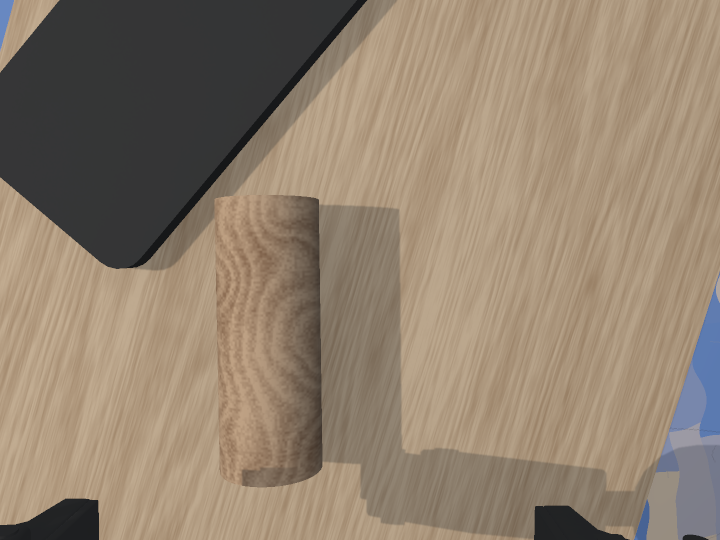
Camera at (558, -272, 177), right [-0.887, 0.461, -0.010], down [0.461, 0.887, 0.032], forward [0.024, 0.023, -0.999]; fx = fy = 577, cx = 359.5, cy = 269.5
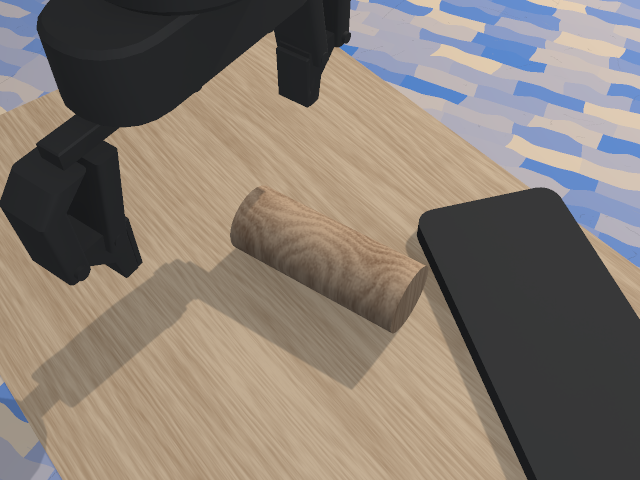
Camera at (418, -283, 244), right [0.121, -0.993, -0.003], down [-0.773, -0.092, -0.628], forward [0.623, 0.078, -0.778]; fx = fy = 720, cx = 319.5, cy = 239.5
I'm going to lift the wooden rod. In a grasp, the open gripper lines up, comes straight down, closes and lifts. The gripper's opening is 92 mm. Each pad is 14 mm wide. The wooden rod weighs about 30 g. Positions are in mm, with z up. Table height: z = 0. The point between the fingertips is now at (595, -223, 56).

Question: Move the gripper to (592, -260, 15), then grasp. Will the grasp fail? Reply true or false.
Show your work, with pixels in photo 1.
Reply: Open fingertips: (115, 340) and (441, 344)
Their height above the table: 15 mm
Way in: clear.
The fingers overlap it by 14 mm from their tips.
Width at the pads: 28 mm
Once gripped, the pads press on it about 5° from head-on.
Weight: about 30 g
Center of mass: (269, 334), 2 mm horizontally from the middle of where it's gripped
The pads can hold that.
Answer: false

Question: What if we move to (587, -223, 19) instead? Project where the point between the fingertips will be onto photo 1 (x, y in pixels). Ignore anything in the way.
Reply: (354, 455)
